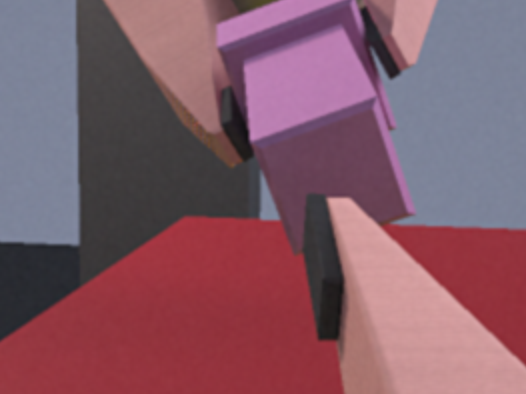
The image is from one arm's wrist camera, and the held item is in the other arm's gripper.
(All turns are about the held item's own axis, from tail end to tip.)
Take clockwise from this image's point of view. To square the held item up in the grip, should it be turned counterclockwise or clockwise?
Counterclockwise
